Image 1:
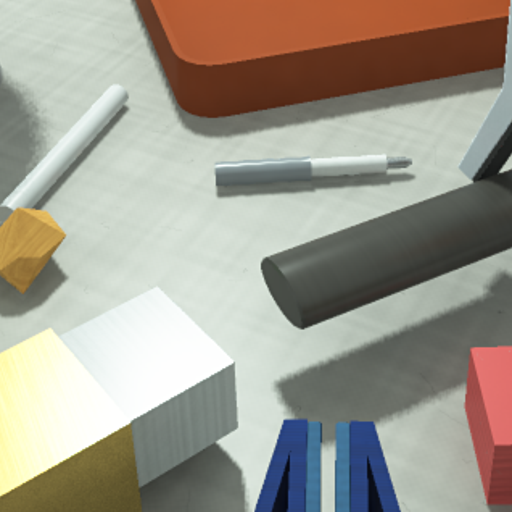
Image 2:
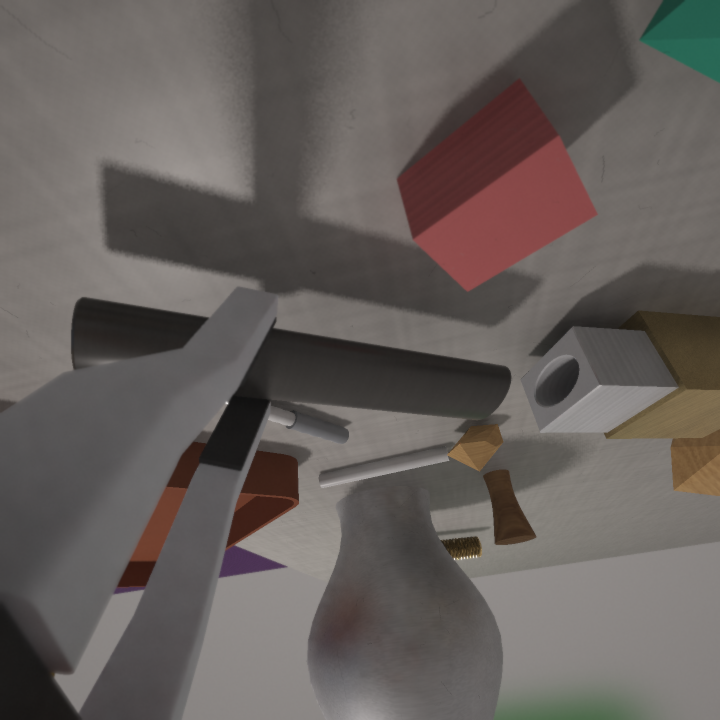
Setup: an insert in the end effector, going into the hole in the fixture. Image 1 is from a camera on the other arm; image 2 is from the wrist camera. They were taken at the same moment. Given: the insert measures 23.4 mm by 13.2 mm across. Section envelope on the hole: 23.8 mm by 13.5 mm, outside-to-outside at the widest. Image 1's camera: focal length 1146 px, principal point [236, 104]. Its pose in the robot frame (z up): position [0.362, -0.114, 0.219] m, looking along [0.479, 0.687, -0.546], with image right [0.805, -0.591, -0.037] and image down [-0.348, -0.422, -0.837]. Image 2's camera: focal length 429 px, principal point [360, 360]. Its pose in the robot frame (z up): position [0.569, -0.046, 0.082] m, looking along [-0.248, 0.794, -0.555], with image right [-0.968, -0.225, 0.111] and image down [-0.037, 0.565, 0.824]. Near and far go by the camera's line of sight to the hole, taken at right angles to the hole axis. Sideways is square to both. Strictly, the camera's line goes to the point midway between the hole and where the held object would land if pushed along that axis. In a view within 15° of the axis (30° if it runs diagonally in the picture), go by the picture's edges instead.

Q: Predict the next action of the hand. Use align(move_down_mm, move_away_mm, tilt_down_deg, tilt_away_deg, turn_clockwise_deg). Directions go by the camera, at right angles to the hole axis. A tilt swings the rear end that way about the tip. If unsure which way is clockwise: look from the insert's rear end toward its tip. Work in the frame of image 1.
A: align(3.5, 3.5, -7, 6, 7)

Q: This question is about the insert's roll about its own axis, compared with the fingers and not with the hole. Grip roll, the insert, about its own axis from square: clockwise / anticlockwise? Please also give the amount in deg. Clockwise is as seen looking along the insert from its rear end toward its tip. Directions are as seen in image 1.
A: Clockwise, 11 degrees
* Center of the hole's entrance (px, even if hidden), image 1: [198, 355]
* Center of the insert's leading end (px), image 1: [280, 293]
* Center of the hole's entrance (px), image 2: [554, 381]
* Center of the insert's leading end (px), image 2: [489, 393]
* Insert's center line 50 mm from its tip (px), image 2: [344, 374]
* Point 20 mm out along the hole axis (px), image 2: [503, 380]
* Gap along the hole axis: 26 mm
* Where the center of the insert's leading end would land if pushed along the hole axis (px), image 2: [559, 395]
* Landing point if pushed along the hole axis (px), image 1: [196, 339]

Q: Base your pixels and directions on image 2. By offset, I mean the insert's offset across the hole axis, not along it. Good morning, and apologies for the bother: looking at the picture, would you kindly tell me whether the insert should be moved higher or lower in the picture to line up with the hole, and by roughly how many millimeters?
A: Higher, by 4 mm
